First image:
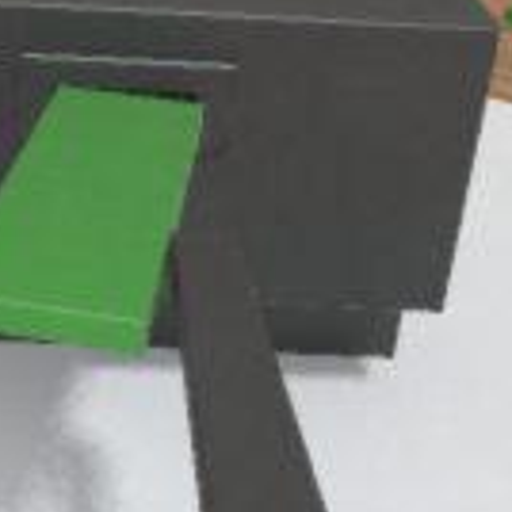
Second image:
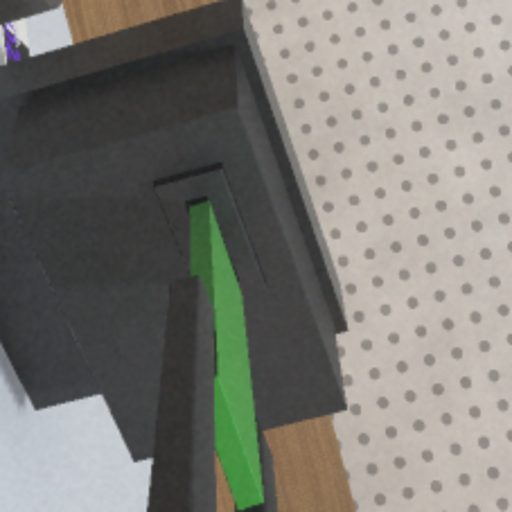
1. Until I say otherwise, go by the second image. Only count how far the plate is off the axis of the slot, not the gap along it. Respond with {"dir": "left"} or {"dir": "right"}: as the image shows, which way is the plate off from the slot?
{"dir": "right"}
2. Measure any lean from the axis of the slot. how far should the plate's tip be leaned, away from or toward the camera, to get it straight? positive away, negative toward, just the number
-12°
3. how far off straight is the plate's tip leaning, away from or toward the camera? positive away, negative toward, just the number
+12°
